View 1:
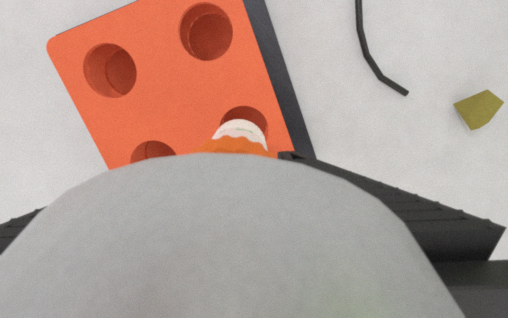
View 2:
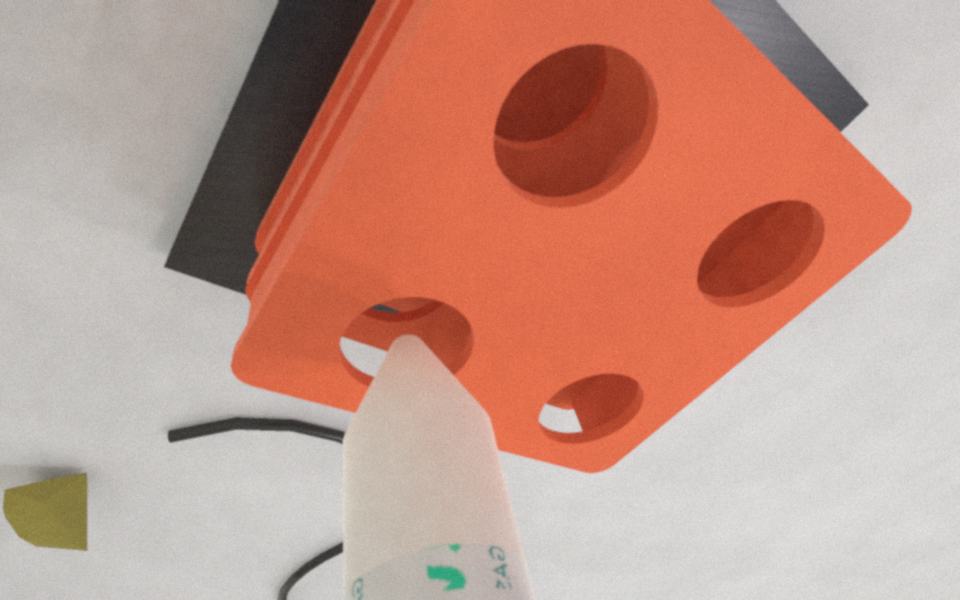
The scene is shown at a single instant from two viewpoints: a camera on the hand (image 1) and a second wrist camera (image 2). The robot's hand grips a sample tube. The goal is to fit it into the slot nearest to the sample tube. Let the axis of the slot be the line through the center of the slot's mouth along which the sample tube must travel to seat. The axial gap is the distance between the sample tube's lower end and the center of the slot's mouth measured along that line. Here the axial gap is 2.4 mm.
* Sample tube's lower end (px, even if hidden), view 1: (240, 136)
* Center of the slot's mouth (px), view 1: (243, 131)
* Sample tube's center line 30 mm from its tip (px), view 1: (238, 150)
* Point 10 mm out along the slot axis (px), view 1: (243, 134)
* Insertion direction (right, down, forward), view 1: [-0.01, -0.26, 0.97]
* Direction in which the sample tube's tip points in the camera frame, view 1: [-0.01, -0.26, 0.97]
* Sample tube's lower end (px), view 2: (407, 346)
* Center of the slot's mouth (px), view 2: (408, 348)
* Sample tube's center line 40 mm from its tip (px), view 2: (433, 550)
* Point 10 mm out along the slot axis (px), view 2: (413, 386)
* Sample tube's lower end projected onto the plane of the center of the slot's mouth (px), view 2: (406, 337)
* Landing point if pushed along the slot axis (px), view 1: (240, 136)
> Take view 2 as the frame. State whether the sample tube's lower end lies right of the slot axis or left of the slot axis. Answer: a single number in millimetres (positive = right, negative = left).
-0.1
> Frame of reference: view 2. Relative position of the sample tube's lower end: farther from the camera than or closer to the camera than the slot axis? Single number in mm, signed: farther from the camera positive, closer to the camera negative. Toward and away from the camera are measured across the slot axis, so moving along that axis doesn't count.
-3.1
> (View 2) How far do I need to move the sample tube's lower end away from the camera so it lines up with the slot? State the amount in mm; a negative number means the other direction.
3.1
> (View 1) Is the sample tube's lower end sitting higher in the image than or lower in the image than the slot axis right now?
Lower
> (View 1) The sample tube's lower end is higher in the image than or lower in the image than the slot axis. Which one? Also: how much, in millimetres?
Lower, 2.6 mm
